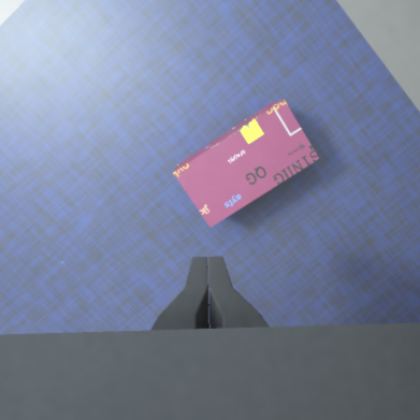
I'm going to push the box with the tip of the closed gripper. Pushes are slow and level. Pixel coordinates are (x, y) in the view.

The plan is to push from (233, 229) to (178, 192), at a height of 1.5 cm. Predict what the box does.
It slides, and turns clockwise by about 35° (seen from above).
